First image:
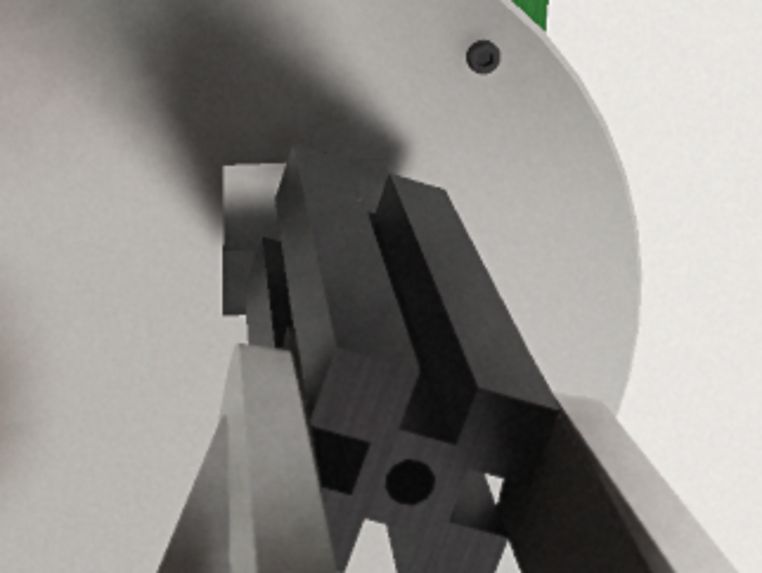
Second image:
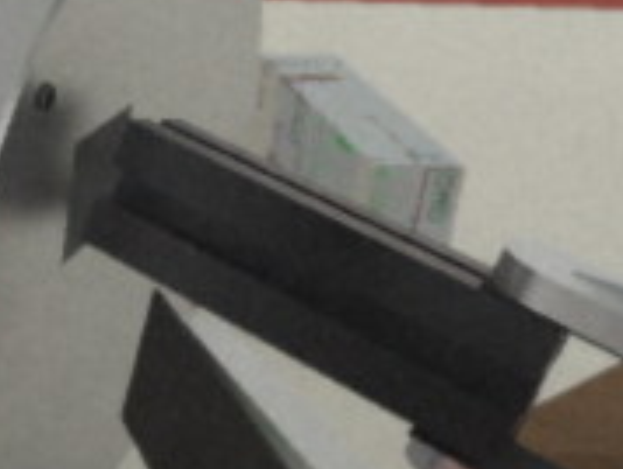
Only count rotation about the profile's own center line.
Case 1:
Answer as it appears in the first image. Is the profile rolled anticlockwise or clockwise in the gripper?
Clockwise
